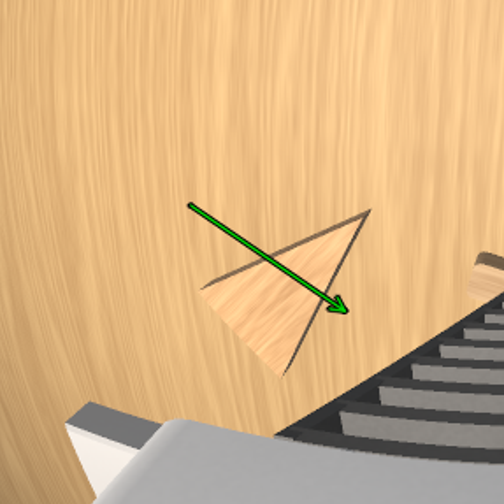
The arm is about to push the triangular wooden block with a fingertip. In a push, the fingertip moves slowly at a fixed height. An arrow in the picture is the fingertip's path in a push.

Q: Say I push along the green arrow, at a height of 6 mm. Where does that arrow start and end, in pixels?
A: From (190, 205) to (344, 311)

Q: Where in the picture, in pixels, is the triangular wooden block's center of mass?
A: (280, 295)

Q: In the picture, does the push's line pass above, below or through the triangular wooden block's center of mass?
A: Above it

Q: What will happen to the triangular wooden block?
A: It slides, and turns clockwise by about 40° (seen from above).
